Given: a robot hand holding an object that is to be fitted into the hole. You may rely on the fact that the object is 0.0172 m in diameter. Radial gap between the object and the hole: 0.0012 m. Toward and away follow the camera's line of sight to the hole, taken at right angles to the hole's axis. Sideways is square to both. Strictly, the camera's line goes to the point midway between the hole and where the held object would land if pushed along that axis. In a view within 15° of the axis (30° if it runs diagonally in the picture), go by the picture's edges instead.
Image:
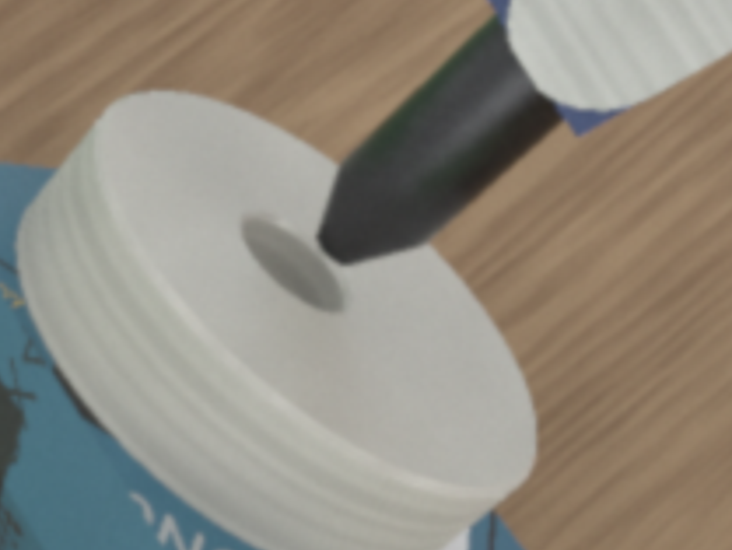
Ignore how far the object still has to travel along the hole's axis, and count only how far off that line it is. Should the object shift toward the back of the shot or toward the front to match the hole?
Toward the back

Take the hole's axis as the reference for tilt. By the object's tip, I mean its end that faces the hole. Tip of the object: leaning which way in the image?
Left

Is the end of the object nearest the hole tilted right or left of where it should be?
left

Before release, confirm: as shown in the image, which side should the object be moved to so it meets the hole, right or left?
Left
